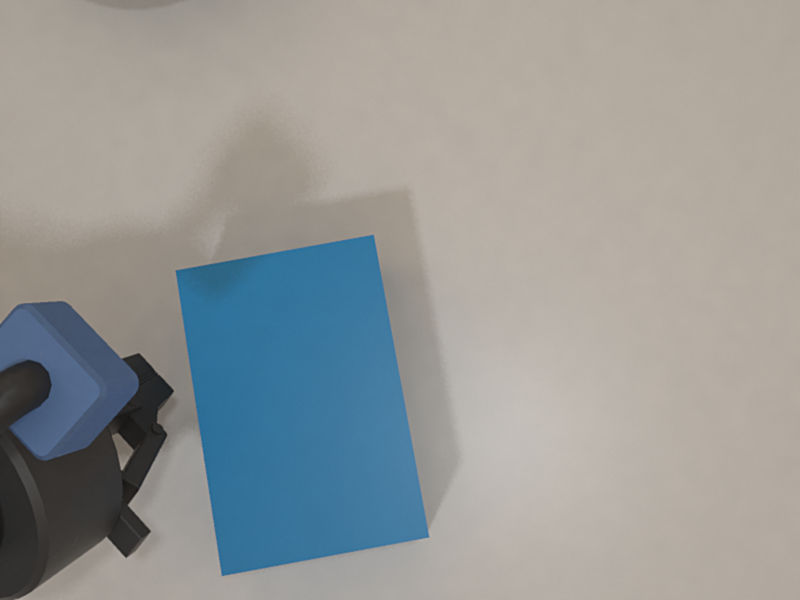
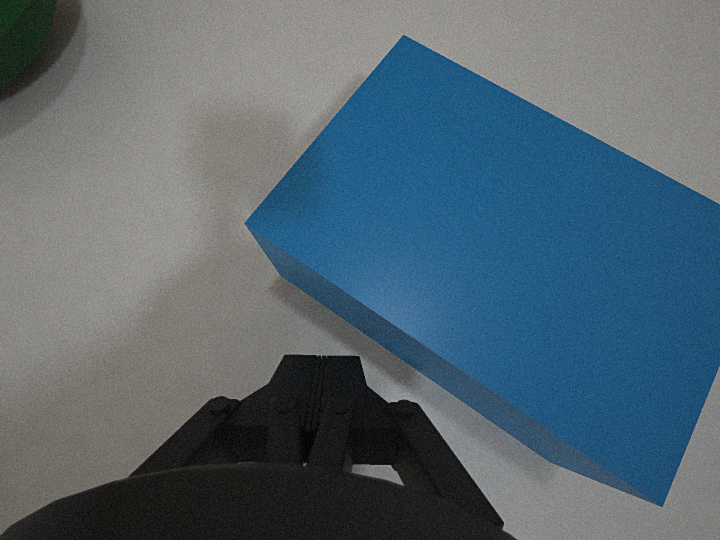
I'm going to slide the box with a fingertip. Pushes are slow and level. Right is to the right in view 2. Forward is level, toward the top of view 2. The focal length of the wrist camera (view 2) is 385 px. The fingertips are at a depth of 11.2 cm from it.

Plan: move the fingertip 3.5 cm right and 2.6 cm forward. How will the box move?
It slides along with almost no turn.
